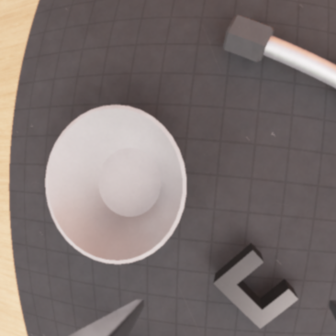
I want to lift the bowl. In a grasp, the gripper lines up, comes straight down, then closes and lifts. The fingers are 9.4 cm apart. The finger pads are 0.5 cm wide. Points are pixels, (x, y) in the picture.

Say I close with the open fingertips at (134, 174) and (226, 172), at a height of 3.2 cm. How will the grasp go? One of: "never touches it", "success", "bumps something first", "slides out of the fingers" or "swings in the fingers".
swings in the fingers
